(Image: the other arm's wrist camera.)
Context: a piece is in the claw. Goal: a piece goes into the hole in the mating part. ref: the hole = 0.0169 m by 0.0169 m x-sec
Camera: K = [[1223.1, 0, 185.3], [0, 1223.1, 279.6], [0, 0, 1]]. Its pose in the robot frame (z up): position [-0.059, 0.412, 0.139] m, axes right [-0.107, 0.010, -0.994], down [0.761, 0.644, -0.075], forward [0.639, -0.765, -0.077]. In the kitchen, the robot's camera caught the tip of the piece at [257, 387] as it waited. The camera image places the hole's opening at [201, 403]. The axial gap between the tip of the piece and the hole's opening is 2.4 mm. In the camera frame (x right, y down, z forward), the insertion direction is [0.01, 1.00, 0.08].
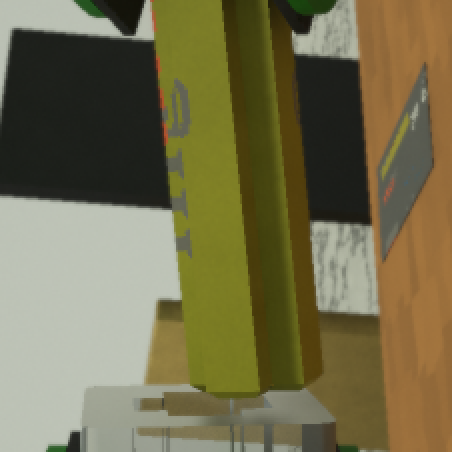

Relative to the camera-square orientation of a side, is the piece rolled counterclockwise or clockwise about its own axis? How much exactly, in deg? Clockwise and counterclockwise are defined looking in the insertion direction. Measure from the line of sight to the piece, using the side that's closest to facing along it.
23.4° clockwise

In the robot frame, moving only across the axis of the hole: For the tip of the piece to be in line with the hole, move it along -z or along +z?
+z

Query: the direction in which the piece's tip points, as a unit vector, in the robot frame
[0.80, 0.57, -0.18]

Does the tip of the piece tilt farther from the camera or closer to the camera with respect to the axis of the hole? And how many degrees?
1.3° farther

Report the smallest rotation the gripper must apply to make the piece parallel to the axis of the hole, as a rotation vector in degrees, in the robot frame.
[3, -4, 1]

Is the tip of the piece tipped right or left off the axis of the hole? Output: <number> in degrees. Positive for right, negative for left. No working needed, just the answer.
5.3

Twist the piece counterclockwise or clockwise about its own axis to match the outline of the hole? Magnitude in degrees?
29.4° counterclockwise

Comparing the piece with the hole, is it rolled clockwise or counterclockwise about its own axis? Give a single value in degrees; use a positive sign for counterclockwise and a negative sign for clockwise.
-29.4

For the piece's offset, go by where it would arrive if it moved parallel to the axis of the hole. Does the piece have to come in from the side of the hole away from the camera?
No

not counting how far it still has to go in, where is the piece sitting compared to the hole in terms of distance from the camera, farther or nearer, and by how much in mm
nearer, 2.5 mm

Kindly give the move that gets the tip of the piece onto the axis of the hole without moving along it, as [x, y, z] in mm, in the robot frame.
[2.4, -2.3, 6.6]

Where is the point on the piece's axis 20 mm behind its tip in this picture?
[241, 224]

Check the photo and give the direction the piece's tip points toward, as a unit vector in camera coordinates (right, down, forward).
[0.10, 0.99, 0.09]

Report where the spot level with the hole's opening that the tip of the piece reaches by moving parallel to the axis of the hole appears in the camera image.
[257, 406]
